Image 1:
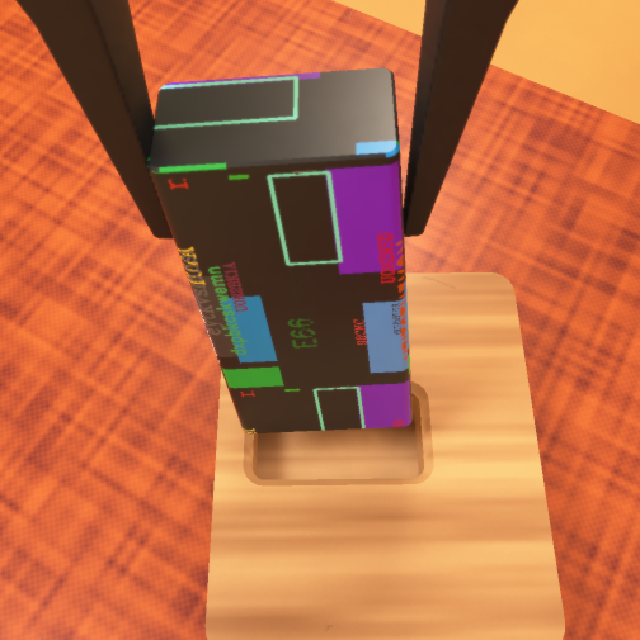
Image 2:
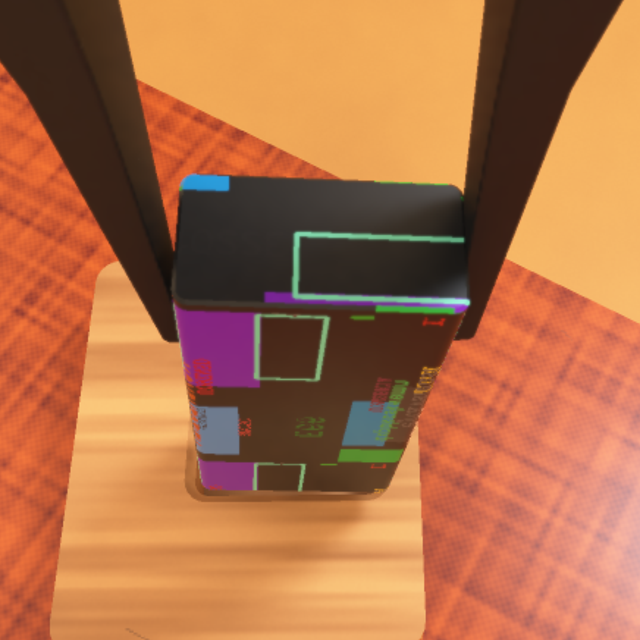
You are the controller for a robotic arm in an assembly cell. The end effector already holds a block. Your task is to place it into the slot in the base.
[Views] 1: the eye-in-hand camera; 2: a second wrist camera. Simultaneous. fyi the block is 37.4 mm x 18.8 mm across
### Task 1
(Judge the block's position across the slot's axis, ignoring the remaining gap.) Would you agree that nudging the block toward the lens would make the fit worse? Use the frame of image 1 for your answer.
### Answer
No

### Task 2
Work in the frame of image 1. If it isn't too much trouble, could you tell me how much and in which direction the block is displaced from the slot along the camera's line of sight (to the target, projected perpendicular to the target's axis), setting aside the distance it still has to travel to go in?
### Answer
4.5 mm away from the camera

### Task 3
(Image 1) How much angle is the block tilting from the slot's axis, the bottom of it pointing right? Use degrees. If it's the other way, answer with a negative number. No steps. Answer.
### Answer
5

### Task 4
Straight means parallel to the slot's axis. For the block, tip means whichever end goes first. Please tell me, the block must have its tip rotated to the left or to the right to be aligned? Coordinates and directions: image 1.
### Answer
To the left.

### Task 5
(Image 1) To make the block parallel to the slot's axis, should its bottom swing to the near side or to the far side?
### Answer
far side

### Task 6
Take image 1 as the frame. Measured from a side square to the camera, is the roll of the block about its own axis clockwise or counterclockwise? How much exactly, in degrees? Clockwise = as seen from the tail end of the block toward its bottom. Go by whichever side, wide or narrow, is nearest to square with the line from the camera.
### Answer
clockwise, 10 deg

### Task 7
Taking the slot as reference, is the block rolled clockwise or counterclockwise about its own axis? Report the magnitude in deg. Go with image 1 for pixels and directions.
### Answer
0 deg

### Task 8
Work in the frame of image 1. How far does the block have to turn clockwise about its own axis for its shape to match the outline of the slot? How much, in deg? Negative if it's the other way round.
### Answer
0
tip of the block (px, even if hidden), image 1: [326, 391]
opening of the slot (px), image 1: [338, 431]
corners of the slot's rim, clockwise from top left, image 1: [254, 390], [419, 388], [426, 475], [251, 477]
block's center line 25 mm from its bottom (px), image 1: [315, 334]
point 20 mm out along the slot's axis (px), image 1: [338, 396]
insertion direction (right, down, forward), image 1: [0.00, 0.61, 0.79]
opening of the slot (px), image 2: [288, 445]
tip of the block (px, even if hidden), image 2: [296, 445]
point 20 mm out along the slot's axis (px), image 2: [282, 408]
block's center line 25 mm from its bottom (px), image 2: [302, 404]
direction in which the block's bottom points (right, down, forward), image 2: [-0.09, 0.46, 0.88]
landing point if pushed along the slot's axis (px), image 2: [299, 465]
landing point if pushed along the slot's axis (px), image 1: [326, 412]

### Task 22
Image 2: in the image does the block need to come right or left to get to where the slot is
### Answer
left

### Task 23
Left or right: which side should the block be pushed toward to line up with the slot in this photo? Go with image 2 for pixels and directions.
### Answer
left
